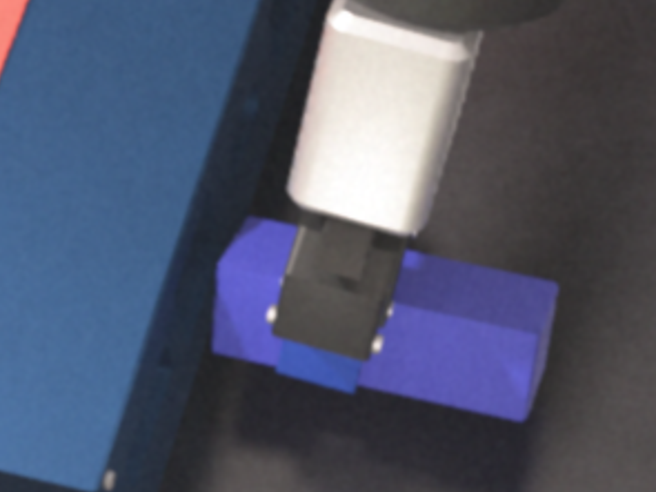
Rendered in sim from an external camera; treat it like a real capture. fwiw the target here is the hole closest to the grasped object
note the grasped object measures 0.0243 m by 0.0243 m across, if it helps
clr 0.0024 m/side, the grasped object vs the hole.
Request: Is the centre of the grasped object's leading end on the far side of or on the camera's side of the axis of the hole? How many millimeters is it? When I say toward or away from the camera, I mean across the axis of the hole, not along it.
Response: Can't tell exactly from this view: somewhere between 7.0 mm to the camera's side and 4.0 mm to the far side. A closer look or another angle would help.
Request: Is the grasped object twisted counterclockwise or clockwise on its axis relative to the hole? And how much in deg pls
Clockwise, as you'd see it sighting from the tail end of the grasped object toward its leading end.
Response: Clockwise, 31.8 degrees
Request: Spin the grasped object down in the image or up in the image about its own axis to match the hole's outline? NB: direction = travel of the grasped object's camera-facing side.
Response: Down
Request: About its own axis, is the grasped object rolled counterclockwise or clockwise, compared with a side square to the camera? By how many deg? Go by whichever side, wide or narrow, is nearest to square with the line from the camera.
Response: Counterclockwise, 32.6 degrees
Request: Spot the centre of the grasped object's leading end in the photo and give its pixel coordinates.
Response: (227, 283)
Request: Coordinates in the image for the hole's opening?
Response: (197, 270)
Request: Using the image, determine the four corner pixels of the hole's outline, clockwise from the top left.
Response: (209, 188), (220, 246), (186, 349), (173, 294)
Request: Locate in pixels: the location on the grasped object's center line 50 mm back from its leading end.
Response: (429, 327)
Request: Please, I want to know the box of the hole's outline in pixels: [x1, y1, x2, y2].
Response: [173, 188, 220, 349]
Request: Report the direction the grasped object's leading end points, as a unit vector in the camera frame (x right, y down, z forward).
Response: [-0.97, -0.22, 0.15]
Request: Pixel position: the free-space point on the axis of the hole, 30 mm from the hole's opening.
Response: (318, 296)
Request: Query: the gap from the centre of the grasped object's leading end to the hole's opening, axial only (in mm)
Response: 7.6 mm
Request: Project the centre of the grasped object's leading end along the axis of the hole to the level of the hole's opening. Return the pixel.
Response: (197, 276)
